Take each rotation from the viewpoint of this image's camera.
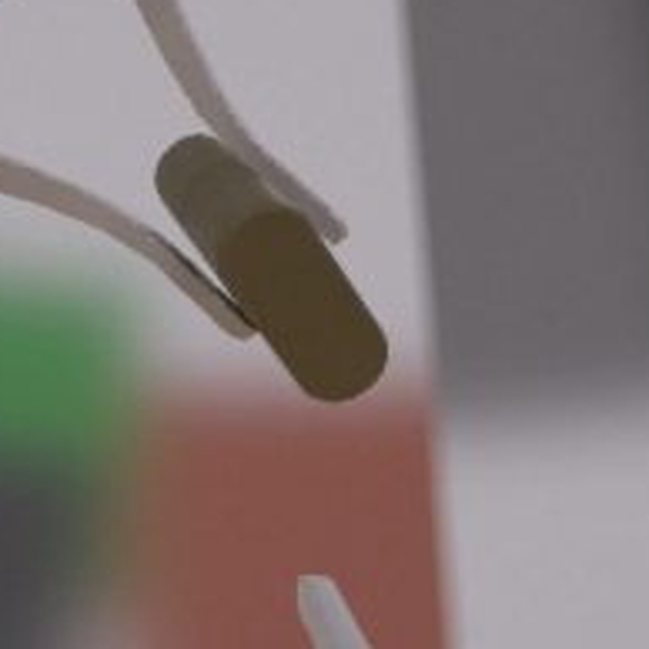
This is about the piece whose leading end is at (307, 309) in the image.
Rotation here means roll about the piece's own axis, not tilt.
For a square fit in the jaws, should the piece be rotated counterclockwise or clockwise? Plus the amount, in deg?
counterclockwise, 17 degrees
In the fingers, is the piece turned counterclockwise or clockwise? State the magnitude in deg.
clockwise, 17 degrees
